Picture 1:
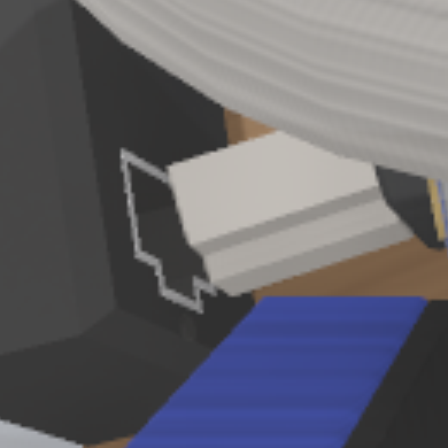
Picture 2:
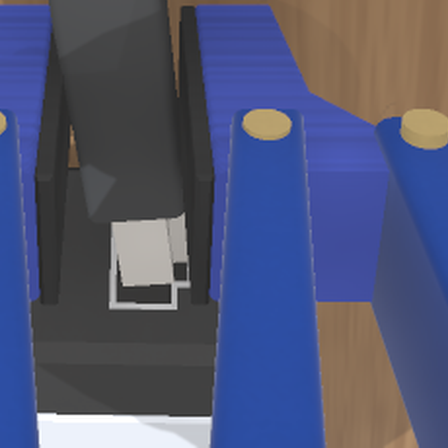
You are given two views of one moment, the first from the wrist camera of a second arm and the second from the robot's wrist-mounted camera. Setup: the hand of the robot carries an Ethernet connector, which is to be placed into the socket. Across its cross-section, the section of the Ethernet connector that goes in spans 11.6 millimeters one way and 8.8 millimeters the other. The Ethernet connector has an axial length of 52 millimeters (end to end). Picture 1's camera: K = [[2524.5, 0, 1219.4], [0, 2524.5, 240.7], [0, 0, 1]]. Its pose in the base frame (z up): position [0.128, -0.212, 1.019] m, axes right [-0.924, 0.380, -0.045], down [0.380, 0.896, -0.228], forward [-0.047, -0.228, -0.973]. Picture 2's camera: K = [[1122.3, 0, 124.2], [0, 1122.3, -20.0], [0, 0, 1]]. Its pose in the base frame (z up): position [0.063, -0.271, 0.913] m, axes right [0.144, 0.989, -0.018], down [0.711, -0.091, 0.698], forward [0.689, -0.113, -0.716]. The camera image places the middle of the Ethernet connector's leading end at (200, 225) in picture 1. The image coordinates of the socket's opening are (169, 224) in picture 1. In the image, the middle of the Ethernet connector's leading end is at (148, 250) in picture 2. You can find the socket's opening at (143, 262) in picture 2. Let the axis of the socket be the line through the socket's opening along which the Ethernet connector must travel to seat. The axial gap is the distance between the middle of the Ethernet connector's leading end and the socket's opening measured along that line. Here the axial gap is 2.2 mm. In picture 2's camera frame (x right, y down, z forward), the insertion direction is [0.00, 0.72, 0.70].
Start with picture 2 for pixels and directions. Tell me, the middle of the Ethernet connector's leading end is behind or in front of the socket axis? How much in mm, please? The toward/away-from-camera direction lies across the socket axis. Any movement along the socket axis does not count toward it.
Behind, 0.5 mm

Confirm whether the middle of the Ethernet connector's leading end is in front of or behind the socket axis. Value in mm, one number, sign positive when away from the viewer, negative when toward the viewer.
0.5
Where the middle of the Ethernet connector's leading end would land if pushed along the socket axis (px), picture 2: (147, 258)
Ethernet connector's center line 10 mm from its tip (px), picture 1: (326, 185)
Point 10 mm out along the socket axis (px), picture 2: (144, 220)
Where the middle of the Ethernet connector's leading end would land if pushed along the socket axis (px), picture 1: (173, 232)

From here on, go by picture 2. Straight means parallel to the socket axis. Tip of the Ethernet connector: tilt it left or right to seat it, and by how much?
Left by 6°

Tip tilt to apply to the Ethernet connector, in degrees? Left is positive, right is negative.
+6°
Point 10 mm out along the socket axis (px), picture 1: (294, 192)
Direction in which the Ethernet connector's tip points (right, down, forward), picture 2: [0.11, 0.79, 0.61]
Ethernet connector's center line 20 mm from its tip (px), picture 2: (132, 144)

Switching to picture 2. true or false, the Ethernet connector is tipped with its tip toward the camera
true

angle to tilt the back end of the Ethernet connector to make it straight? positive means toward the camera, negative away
+6°
